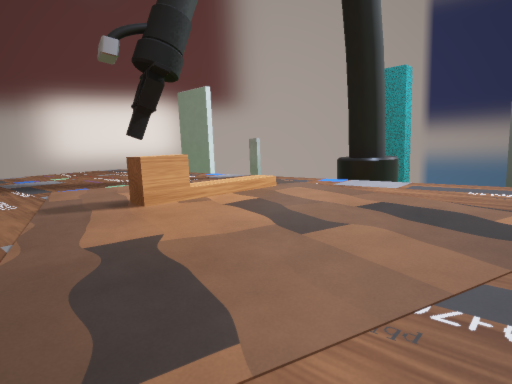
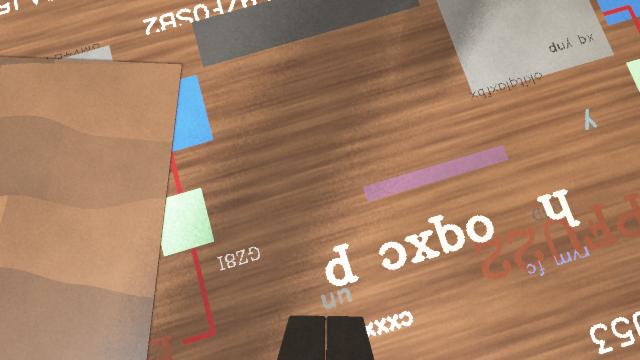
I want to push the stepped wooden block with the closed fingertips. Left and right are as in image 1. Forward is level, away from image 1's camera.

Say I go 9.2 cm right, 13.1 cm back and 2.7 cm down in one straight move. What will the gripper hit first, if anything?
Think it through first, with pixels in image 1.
Path of the gripper's tip: (134, 137) to (176, 156)
Height above the table: 6.3 cm to 3.7 cm
Nothing is in the way.
Answer: Nothing
